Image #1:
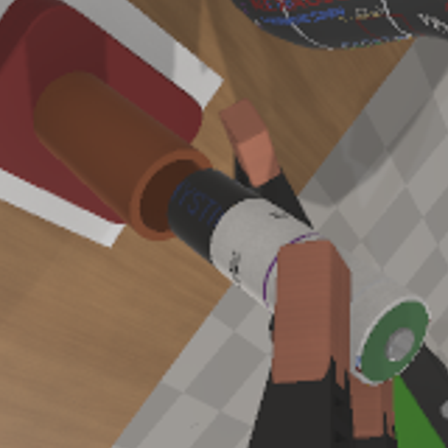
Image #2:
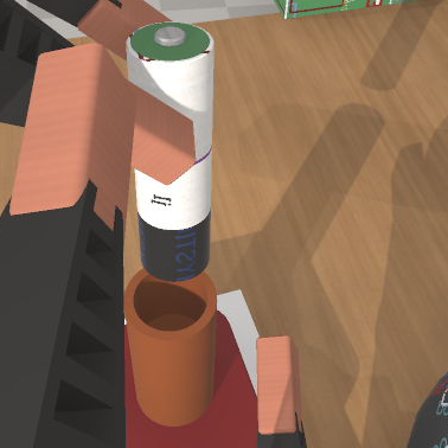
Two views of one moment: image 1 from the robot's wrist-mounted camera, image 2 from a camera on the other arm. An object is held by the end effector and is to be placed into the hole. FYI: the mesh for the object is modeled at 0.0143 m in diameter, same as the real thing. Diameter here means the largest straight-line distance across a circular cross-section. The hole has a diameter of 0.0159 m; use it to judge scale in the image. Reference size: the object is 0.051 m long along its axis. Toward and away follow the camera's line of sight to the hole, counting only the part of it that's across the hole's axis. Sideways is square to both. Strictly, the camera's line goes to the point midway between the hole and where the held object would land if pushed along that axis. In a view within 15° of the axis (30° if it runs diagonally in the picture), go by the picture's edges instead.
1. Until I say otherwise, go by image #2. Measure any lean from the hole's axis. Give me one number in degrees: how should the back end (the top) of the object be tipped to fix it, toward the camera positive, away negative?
+8°
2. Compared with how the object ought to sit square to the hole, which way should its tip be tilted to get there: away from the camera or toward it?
Away from the camera
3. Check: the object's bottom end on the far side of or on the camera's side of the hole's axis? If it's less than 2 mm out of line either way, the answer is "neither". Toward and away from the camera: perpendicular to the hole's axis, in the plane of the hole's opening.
Far side
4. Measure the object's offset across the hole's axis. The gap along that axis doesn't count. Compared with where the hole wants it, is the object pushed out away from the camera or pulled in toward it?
Pushed out
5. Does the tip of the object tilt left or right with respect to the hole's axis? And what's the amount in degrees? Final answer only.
Left, 1°
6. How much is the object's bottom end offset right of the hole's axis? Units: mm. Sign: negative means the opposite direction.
1
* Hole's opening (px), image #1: (173, 196)
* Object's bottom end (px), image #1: (200, 204)
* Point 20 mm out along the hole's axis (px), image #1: (238, 248)
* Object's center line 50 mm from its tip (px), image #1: (396, 342)
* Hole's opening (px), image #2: (170, 298)
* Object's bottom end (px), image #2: (175, 257)
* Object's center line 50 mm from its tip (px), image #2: (170, 40)
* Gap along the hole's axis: 10 mm
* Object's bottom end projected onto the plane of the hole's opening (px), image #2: (176, 283)
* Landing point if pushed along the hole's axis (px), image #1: (169, 180)
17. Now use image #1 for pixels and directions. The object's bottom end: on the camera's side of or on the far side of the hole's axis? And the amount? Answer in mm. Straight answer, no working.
Camera's side, 3 mm
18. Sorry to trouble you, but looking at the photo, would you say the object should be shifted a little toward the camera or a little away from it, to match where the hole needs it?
away
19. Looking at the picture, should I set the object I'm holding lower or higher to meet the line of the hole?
lower
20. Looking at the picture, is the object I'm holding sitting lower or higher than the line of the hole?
higher
